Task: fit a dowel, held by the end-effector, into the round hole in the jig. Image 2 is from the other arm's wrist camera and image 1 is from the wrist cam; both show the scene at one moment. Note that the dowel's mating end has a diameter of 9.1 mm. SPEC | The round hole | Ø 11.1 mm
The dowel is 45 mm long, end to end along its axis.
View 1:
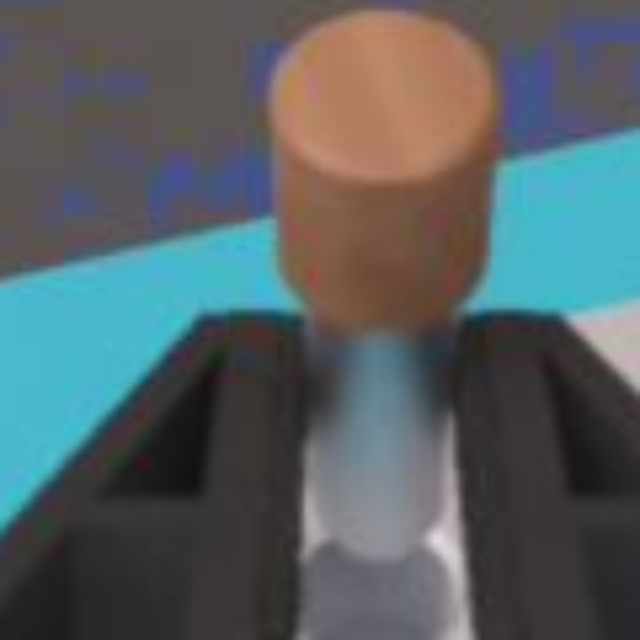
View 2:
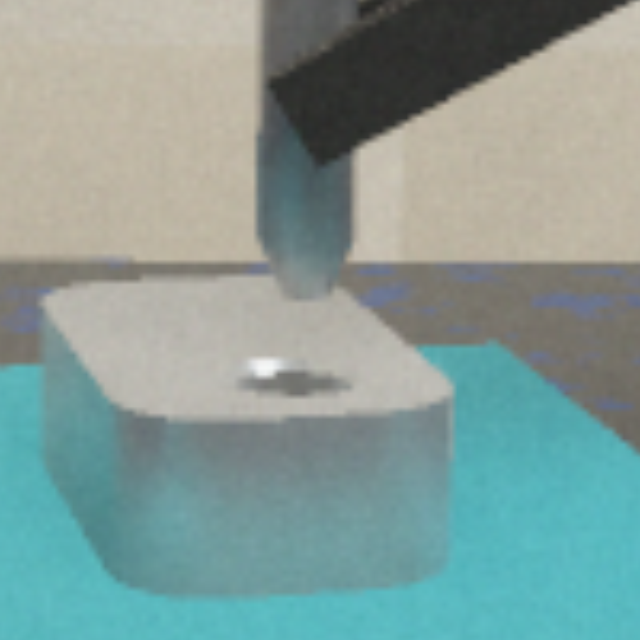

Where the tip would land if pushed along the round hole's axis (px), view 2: [303, 376]
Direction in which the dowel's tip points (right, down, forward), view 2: [-0.02, 0.99, 0.11]
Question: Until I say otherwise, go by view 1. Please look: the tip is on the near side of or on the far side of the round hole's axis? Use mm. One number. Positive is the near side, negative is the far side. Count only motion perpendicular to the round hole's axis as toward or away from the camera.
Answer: 0.9
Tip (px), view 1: [377, 538]
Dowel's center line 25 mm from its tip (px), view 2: [309, 24]
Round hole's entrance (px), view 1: [374, 585]
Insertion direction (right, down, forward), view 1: [0.01, 0.63, 0.77]
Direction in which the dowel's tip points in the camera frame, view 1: [0.01, 0.64, 0.77]
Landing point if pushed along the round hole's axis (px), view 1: [376, 596]
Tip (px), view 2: [304, 295]
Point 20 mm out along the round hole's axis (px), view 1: [377, 423]
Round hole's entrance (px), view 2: [294, 377]
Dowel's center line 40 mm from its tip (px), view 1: [383, 149]
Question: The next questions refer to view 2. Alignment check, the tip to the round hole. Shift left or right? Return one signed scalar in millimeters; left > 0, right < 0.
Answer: 0.9
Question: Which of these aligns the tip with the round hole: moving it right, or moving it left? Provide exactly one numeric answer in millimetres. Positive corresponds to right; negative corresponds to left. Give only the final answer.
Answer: -0.9
